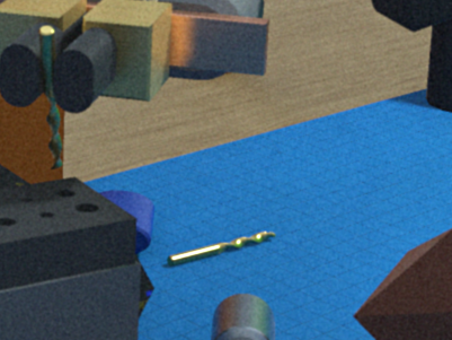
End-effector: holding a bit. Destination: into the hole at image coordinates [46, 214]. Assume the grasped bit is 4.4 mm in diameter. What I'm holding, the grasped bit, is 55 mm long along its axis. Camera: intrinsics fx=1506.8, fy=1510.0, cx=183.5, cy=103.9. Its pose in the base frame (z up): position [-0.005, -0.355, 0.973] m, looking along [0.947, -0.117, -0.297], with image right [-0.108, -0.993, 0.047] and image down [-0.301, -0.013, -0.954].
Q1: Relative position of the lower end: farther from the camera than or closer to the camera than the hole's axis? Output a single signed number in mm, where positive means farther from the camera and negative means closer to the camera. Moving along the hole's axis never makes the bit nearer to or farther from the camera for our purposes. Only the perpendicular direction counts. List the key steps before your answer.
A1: Lower end at (56, 166), hole at (46, 214)
Gap along the axis ≈ 8.2 mm
Pushed straight in, it lands at (56, 190)
Its miss has a component of 24.5 px farther from the camera
Scale that way ≈ 1.15 px/mm
Offset = 24.5 / 1.15 = 21.3 mm
Answer: 21.3

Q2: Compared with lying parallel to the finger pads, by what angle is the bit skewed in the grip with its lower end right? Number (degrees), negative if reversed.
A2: -2

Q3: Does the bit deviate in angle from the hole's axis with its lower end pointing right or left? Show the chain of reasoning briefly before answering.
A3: Lower end at (56, 166)
50 mm back along its center line: (47, 42)
If it were straight, that would be at (60, 14)
The difference has a component of 12.2 px left
At about 3.3 px/mm, that's 12.2 / 3.3 = 3.7 mm
Its back end leans asin(3.7 / 50) = 4° that way, so its lower end points right
Answer: Right

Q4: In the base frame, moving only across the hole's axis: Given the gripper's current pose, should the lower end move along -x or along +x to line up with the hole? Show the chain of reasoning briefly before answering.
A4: Move right ≈ -2.7 mm, along [-0.03, -1.00, 0.00]
Move farther from the camera ≈ -21.2 mm, along [1.00, -0.03, 0.00]
x: -2.7 × -0.03 + -21.2 × 1.0 = -21.1 mm
Answer: -x

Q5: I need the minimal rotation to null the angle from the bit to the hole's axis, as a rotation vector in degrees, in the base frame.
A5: [5, 22, 0]

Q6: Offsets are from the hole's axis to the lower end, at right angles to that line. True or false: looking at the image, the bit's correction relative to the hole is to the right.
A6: False

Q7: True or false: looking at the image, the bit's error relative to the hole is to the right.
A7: True

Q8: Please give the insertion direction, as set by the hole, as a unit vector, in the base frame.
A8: [0.00, 0.00, -1.00]

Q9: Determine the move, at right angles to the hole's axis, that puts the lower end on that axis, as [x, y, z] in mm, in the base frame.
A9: [-21.1, 3.4, 0.0]

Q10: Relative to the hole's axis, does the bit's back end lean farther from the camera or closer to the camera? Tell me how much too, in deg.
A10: 23° closer

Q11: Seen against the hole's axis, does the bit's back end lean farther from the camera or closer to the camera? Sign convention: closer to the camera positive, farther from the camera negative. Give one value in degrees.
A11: 23

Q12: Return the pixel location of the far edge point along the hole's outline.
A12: (46, 212)

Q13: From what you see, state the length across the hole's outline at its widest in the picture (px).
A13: 15

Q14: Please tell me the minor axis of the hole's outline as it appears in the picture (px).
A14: 6

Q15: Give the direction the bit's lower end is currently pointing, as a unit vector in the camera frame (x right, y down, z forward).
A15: [0.00, 0.77, 0.64]

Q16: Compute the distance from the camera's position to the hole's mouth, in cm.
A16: 46.7 cm

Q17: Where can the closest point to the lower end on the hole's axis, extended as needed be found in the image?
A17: (47, 189)
